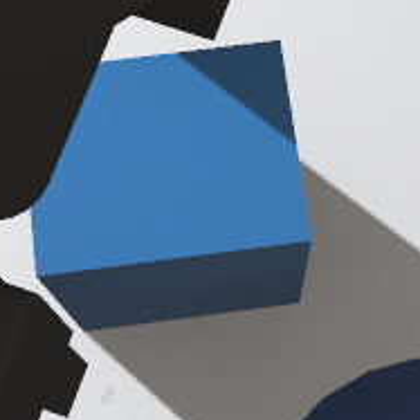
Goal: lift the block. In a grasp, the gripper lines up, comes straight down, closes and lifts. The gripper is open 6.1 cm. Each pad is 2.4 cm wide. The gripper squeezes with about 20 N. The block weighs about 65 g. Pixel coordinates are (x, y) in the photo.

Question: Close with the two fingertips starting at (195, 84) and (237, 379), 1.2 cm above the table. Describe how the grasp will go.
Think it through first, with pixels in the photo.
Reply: Way in: clear.
The fingers overlap it by 3.3 cm from their tips.
Width at the pads: 3.5 cm
Once gripped, the pads press on it head-on.
Weight: about 65 g
Center of mass: (173, 198), 0.7 cm horizontally from the middle of where it's gripped
The pads can hold that.
Answer: It's held firmly, and lifts cleanly.
